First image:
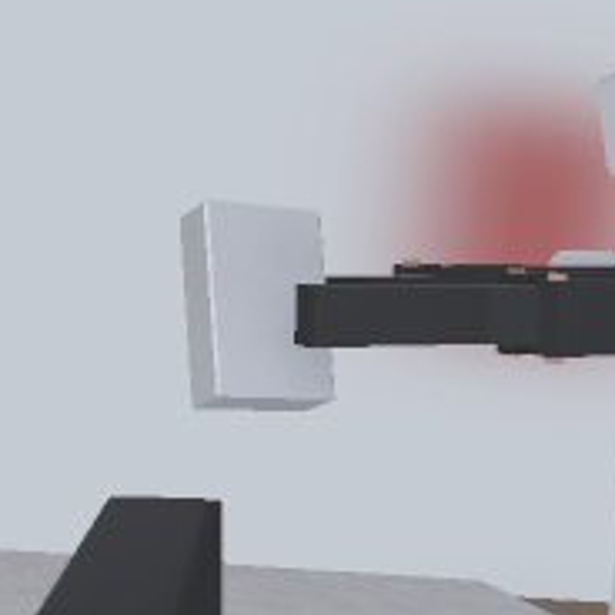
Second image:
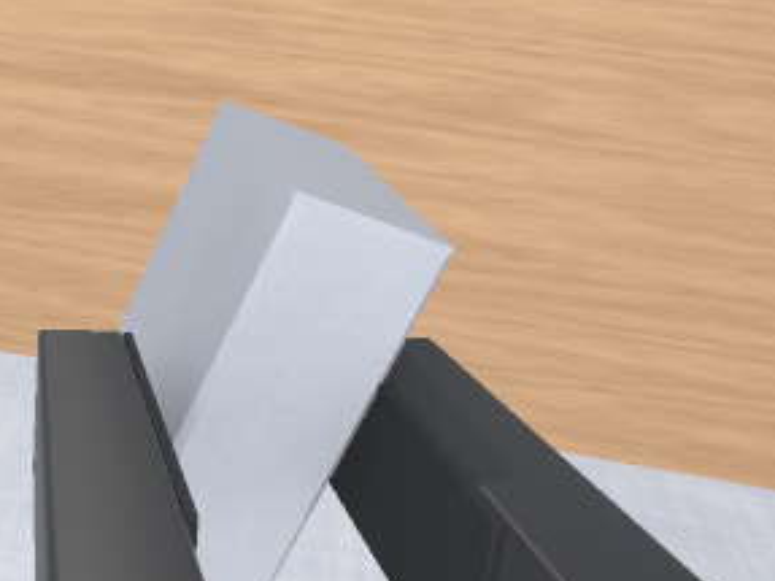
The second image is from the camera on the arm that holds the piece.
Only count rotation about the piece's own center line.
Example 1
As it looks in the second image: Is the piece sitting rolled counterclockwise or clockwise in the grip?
Clockwise

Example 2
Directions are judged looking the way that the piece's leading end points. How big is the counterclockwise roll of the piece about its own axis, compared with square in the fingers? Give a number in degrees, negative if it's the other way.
-19
